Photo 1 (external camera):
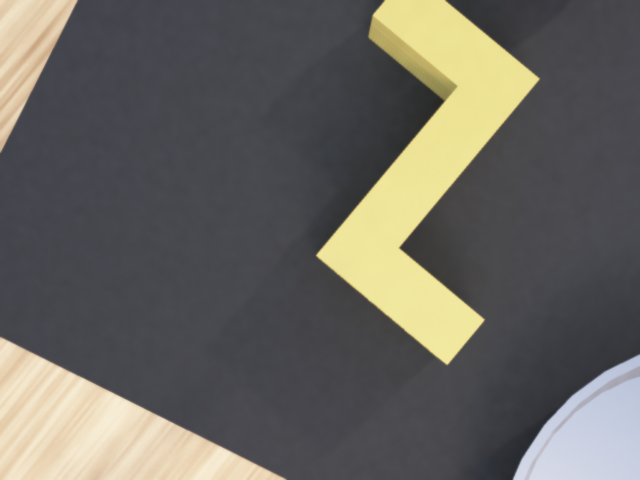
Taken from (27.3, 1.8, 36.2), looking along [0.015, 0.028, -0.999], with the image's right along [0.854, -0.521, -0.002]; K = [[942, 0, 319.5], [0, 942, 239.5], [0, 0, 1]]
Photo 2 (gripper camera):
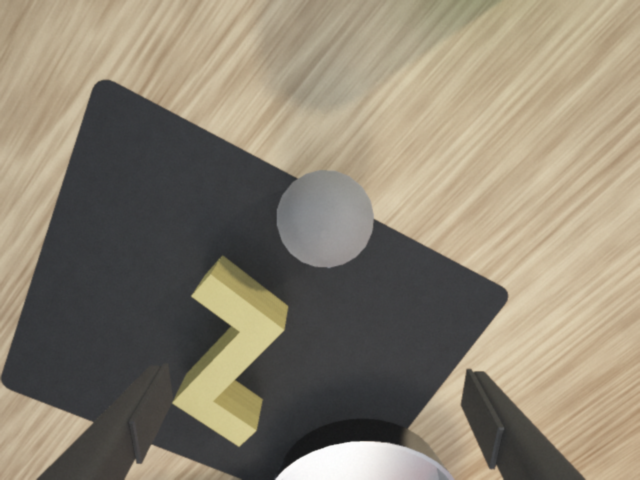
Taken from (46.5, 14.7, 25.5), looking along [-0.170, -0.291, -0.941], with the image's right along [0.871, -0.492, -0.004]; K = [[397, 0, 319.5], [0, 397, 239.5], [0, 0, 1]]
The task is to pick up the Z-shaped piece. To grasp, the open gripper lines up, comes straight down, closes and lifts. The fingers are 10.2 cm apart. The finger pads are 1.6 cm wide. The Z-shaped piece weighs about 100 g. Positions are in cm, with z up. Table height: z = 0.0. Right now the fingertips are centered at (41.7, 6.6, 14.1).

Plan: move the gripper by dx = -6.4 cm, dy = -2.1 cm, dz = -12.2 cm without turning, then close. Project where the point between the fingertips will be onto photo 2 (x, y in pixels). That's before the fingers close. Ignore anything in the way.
(252, 323)

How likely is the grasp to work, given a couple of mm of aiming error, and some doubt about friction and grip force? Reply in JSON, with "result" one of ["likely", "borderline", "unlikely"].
{"result": "likely"}
